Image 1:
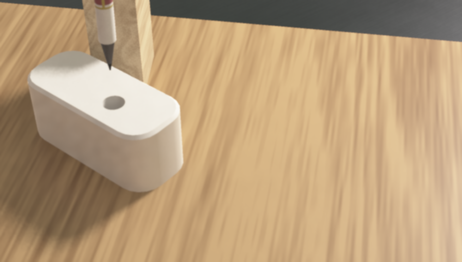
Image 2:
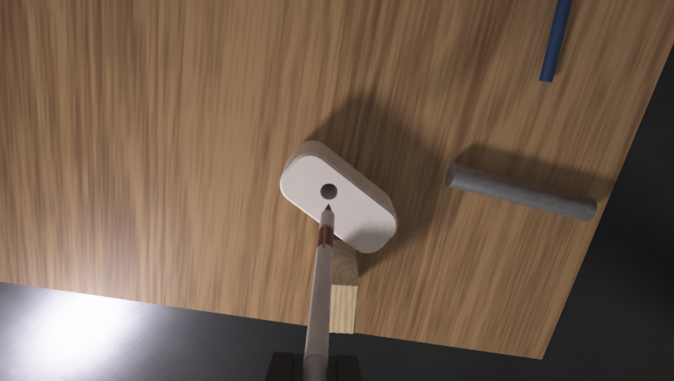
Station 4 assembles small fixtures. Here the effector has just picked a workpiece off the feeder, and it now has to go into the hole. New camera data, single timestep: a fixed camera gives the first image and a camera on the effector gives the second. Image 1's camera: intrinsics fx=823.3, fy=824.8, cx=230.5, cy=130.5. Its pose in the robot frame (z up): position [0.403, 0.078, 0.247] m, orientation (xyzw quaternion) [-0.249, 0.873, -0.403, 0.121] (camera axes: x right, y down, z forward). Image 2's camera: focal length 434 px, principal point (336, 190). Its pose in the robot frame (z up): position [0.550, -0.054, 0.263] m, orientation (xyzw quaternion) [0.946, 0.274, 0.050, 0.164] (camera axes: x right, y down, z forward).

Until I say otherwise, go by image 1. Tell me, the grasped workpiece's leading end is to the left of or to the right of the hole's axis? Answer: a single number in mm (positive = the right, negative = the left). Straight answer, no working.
0.4

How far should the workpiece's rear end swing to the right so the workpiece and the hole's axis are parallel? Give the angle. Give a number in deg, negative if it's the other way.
-2

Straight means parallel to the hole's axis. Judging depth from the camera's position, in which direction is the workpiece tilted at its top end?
Away from the camera's position

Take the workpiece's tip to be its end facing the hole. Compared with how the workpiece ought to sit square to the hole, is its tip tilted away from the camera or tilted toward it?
Toward it

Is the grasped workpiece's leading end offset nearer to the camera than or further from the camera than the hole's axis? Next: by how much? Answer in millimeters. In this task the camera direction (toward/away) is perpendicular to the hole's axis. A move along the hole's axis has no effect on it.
further, 1.6 mm

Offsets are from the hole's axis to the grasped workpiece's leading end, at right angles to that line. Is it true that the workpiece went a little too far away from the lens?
Yes
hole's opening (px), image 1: (113, 102)
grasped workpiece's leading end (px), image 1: (110, 69)
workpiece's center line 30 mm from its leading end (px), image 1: (104, 5)
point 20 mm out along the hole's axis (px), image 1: (108, 64)
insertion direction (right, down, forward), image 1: [0.01, 0.76, 0.65]
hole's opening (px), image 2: (329, 191)
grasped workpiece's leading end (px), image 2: (328, 204)
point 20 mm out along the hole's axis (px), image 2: (328, 204)
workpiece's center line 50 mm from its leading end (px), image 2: (324, 252)
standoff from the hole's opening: 15.9 mm
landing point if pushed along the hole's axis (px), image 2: (328, 194)
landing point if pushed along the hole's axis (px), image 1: (114, 100)

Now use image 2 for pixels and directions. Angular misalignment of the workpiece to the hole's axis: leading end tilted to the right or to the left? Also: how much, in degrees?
right, 1°

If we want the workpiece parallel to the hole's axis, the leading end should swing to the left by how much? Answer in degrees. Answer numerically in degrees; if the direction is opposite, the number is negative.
1
